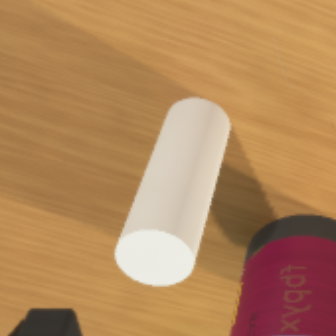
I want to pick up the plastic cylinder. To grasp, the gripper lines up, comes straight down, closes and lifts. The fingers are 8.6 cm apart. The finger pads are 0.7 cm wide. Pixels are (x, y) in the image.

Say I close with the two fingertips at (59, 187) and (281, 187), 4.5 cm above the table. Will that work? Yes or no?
Yes
